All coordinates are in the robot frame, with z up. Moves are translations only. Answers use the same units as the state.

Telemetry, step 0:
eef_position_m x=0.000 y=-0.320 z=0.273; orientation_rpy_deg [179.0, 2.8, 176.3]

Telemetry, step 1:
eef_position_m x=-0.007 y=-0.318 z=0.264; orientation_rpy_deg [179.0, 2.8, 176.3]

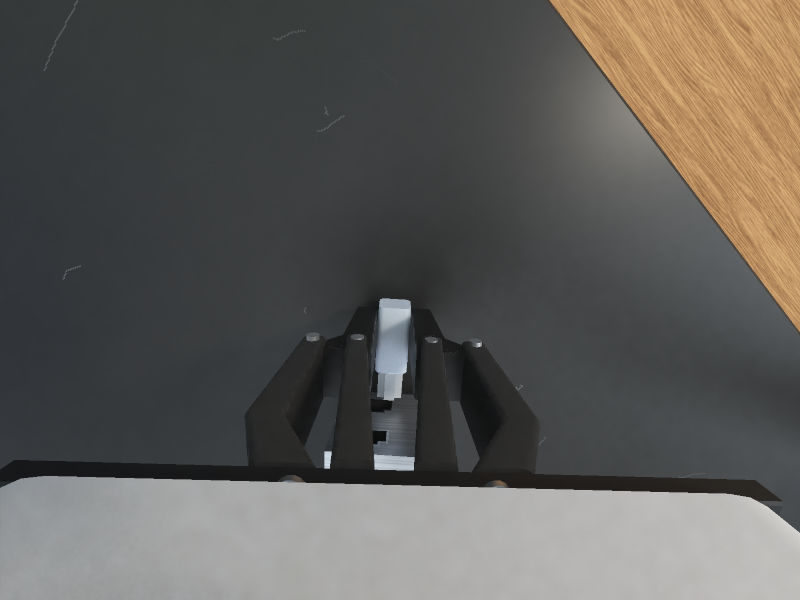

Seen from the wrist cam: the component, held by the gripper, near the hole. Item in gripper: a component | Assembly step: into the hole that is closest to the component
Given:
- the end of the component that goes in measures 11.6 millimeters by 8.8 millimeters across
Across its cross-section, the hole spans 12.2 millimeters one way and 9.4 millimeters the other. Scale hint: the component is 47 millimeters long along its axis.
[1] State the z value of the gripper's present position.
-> 0.264

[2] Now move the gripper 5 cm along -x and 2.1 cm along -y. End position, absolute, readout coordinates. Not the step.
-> x=-0.057 y=-0.339 z=0.264
